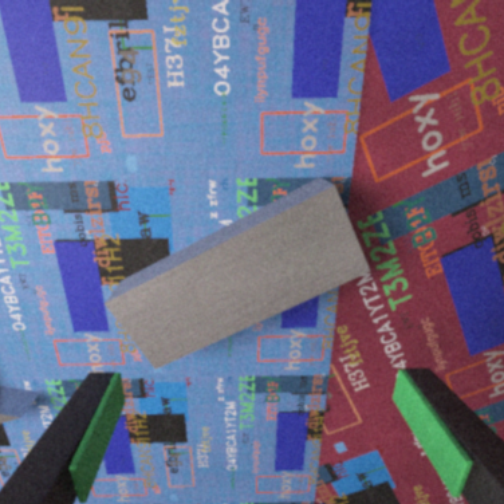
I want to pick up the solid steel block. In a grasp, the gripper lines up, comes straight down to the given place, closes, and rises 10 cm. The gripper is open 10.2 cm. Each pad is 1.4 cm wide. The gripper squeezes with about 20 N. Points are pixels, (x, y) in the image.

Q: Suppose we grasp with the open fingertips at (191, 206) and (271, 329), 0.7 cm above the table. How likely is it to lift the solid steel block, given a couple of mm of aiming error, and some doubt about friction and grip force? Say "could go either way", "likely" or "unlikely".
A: could go either way
